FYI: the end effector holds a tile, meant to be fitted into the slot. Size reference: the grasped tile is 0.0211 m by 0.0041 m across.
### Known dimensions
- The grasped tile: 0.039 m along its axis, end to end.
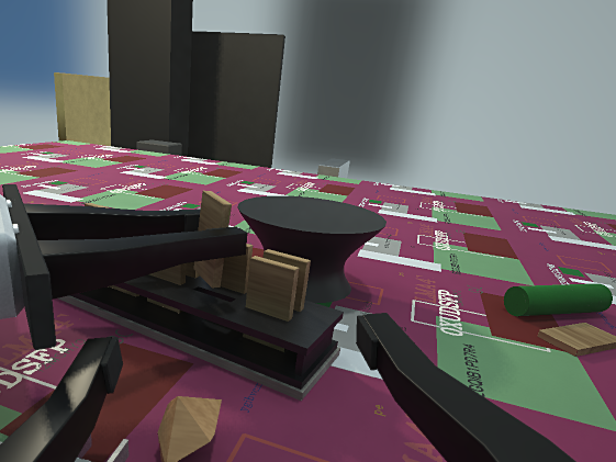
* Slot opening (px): [214, 294]
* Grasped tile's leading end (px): [206, 278]
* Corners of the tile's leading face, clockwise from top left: [193, 269], [201, 269], [220, 287], [211, 288]
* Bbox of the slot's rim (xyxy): [192, 286, 236, 302]
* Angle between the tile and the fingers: 93.1 degrees
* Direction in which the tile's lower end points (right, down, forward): [-0.14, 0.90, 0.40]
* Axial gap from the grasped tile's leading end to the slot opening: 7 mm
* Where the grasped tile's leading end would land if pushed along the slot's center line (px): [205, 291]
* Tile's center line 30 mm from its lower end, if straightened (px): [209, 215]

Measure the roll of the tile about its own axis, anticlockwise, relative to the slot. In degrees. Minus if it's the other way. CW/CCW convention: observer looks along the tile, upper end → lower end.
-30.4

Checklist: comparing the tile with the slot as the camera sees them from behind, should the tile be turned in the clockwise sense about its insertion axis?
No

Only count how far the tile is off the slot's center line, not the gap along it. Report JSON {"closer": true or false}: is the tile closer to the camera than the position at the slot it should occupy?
{"closer": false}

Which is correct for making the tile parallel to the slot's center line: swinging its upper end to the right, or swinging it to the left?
Left
